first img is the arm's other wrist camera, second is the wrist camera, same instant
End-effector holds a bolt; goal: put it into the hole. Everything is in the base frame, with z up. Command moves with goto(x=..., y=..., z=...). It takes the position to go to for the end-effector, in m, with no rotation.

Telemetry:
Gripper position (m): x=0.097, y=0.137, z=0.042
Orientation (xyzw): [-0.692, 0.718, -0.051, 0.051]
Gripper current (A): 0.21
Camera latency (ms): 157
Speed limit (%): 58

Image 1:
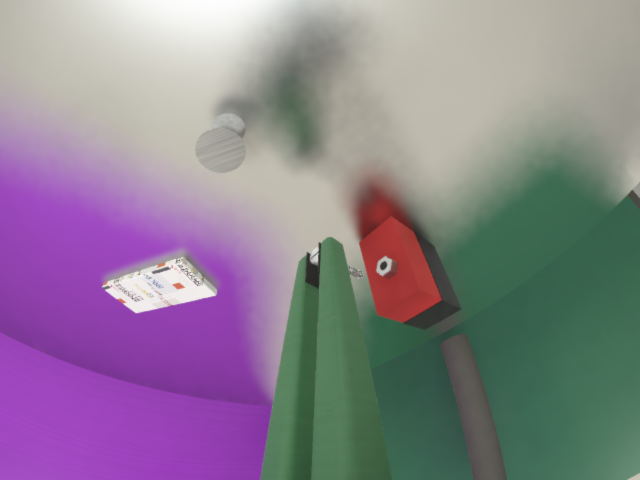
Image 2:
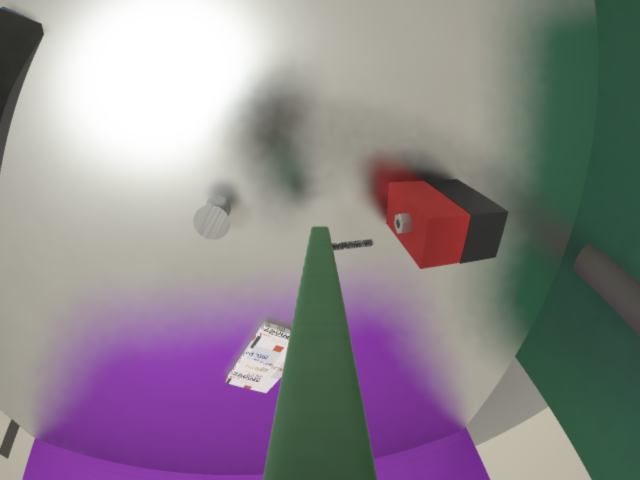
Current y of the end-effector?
0.137
